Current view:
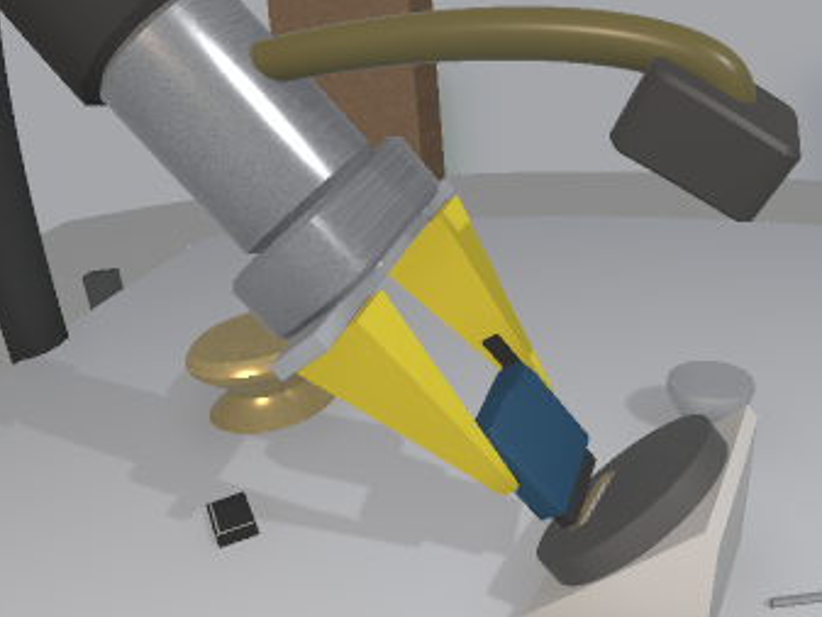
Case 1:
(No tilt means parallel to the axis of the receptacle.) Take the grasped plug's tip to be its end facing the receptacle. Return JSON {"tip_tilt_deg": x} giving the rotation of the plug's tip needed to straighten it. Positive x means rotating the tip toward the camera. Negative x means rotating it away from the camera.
{"tip_tilt_deg": 17.4}

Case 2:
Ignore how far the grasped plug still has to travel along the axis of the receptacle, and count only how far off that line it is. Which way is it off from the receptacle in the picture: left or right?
Left

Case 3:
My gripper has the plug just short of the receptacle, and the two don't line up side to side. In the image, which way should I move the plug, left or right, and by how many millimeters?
Right, 2.1 mm

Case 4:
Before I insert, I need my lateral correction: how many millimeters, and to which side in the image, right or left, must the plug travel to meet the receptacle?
2.1 mm, right
